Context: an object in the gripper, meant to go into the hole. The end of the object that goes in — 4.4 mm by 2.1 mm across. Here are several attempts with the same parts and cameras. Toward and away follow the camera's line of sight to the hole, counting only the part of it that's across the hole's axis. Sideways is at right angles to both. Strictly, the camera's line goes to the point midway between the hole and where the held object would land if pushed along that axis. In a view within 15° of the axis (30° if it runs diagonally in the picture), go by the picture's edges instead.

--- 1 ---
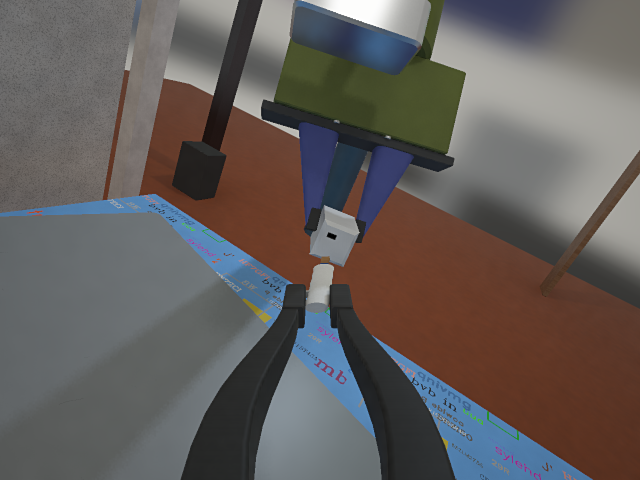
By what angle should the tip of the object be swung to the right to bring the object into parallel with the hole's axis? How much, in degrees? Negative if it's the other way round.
-6
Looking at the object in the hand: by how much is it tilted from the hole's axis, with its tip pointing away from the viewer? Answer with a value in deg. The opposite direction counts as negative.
-2
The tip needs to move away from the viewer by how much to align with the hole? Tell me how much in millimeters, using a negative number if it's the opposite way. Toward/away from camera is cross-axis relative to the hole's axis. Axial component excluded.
-8.7
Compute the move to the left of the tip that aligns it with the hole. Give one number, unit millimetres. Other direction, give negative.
-4.3
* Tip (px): [325, 257]
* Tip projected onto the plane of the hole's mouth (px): [325, 250]

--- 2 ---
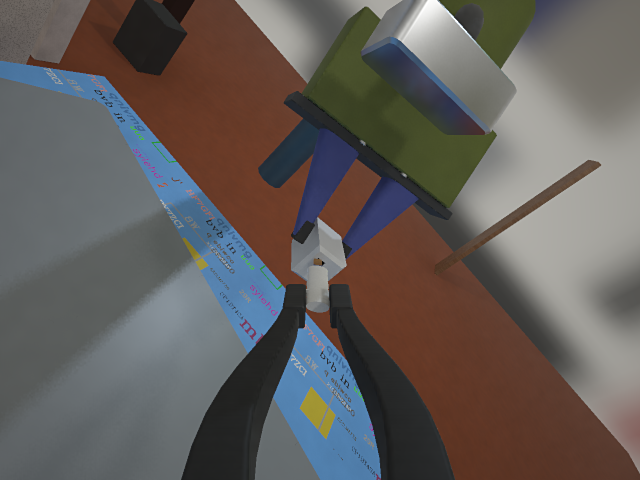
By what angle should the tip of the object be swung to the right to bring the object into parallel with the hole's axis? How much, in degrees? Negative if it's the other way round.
-2
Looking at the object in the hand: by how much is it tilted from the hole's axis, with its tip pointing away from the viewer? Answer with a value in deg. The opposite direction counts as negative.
13
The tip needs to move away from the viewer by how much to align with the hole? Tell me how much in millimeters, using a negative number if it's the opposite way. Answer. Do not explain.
1.7
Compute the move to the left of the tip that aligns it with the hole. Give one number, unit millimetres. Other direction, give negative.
-1.2
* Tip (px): [317, 260]
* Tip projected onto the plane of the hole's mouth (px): [317, 260]

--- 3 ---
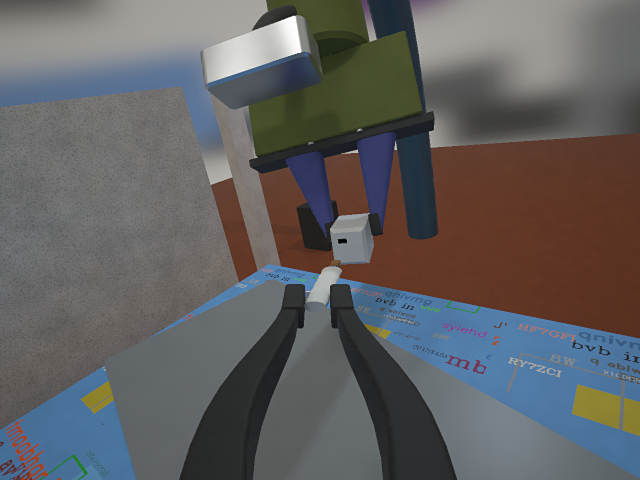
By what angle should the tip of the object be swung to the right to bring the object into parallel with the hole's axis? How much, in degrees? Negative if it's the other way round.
0
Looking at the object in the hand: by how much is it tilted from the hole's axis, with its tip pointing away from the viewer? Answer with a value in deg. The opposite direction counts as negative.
0
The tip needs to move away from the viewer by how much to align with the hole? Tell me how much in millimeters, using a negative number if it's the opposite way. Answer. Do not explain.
-3.3
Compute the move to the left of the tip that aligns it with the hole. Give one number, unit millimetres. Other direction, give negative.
2.4
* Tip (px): [336, 261]
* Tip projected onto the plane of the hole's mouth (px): [343, 247]

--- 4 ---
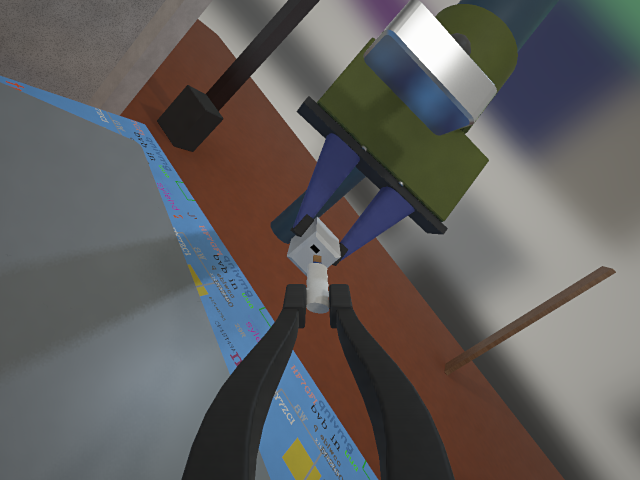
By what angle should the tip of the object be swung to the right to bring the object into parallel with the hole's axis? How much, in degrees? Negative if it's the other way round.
2
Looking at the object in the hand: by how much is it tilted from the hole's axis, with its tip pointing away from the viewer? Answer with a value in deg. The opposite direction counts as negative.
-4
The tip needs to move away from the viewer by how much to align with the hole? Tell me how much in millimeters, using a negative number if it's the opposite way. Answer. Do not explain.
-0.9
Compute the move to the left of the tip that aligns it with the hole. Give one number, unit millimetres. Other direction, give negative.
1.4
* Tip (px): [317, 256]
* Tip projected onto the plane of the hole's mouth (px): [317, 250]

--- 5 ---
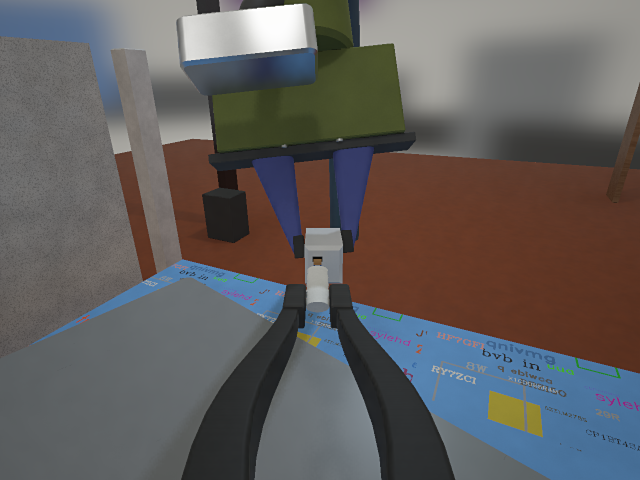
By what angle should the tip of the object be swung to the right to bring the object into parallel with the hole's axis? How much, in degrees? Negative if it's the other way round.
0
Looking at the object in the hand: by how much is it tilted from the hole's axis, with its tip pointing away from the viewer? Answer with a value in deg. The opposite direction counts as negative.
0
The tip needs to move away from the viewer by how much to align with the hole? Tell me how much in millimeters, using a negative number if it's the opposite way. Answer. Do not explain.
0.0
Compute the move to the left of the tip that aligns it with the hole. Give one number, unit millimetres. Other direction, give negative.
0.0
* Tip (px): [317, 260]
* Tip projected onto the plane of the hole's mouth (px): [317, 259]

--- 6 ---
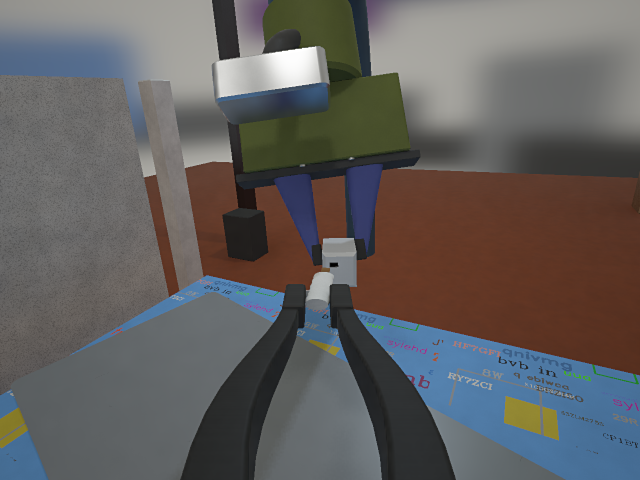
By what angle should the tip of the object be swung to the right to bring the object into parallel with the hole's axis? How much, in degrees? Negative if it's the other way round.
-4
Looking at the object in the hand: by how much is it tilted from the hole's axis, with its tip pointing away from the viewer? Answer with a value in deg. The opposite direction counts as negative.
4
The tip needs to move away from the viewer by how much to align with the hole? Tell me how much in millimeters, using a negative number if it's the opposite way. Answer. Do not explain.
6.2
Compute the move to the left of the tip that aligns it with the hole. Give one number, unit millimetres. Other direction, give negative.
-4.6
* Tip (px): [325, 269]
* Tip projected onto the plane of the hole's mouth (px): [326, 255]

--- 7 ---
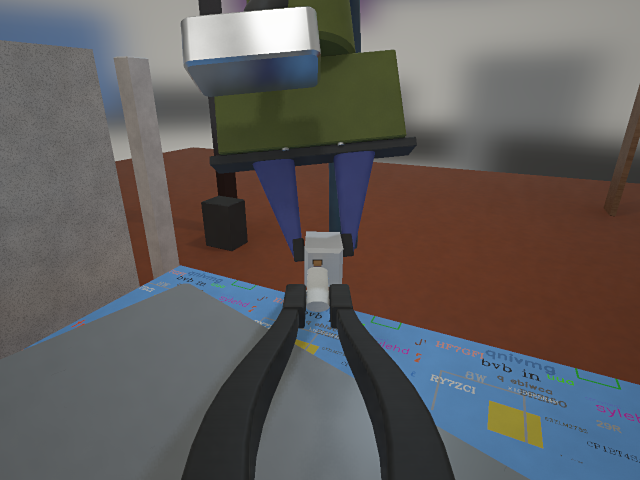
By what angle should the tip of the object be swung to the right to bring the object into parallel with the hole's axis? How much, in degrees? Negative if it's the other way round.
0
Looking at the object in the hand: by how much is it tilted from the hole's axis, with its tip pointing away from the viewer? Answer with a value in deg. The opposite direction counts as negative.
0
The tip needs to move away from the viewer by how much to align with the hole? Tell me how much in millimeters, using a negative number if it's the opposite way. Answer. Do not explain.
0.0
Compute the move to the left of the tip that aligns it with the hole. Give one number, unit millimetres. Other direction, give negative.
0.0
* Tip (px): [317, 262]
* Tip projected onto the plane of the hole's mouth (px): [317, 262]
